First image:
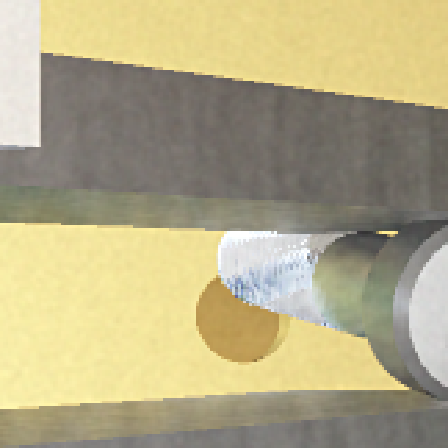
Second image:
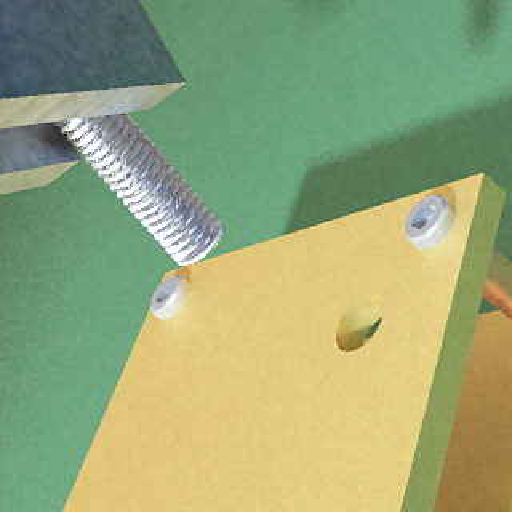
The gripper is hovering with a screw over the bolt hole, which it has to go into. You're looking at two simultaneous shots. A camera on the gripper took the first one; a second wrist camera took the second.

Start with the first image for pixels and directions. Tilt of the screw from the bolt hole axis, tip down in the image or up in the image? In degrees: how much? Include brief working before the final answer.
Tip at (261, 258)
30 mm back along its center line: (433, 300)
If it were straight, that would be at (388, 201)
The difference has a component of 95.3 px down in the image
At about 19.59 px/mm, that's 95.3 / 19.59 = 4.9 mm
Its tail end leans asin(4.9 / 30) = 9° that way, so its tip points up in the image
=> 9 deg up

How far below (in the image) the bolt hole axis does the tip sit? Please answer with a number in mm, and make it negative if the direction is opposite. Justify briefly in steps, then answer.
Tip at (261, 258), bolt hole at (244, 315)
Gap along the axis ≈ 21.0 mm
Pushed straight in, it lands at (199, 285)
Its miss has a component of 27.9 px up in the image
Scale that way ≈ 13.73 px/mm
Offset = 27.9 / 13.73 = 2.0 mm
=> -2.0

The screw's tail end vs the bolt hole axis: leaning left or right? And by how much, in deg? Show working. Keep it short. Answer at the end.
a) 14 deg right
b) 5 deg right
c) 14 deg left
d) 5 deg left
Tip at (261, 258)
30 mm back along its center line: (433, 300)
If it were straight, that would be at (388, 201)
The difference has a component of 49.9 px right
At about 19.18 px/mm, that's 49.9 / 19.18 = 2.6 mm
Its tail end leans asin(2.6 / 30) = 5° that way, so its tip points left
=> b

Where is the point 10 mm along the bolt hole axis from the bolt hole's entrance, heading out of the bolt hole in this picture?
(274, 305)

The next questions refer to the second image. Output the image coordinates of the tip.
(200, 244)

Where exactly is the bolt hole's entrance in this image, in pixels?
(359, 322)

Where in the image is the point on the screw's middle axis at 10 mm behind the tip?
(138, 172)

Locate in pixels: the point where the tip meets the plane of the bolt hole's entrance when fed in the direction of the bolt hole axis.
(345, 355)
